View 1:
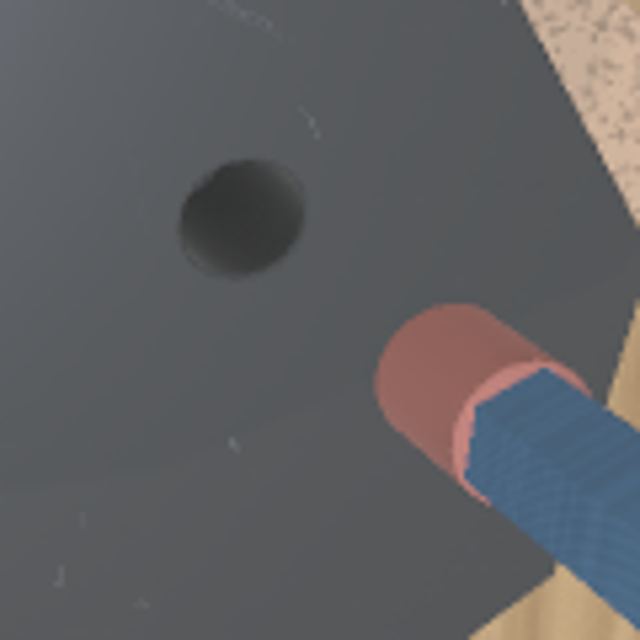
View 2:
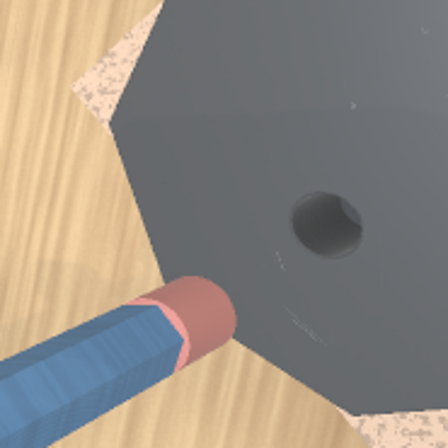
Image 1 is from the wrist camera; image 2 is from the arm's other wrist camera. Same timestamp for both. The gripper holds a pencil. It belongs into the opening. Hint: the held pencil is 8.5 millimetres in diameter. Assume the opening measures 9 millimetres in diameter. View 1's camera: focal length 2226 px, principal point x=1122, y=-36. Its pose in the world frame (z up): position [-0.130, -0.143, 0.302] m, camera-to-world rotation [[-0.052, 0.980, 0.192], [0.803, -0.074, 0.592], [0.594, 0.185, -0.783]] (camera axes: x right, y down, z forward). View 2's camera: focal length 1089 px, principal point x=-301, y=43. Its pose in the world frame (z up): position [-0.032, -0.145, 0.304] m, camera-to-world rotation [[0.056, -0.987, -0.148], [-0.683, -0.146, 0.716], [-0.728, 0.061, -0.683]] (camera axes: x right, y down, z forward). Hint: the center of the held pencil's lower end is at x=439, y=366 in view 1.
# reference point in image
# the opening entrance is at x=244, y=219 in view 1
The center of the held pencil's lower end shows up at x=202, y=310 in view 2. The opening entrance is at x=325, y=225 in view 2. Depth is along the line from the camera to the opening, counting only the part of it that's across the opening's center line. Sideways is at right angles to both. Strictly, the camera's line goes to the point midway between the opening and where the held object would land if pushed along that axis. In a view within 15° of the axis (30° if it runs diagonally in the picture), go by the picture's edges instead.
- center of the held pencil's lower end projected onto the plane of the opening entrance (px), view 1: x=242, y=185
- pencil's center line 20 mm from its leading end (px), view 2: x=116, y=355
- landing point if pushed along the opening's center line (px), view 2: x=323, y=243
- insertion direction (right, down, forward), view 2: [0.73, -0.06, 0.68]
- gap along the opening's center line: 42 mm
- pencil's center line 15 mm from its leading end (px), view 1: x=543, y=448
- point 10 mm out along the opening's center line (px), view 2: x=300, y=238
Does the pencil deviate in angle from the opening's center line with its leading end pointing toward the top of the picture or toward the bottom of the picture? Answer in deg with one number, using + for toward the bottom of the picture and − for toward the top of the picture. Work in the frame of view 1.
1
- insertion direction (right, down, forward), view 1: [-0.59, -0.19, 0.78]
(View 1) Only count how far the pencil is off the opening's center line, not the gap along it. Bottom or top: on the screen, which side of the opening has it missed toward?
top
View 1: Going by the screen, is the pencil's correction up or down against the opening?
The correction is down on the screen.
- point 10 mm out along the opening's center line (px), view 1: x=284, y=257
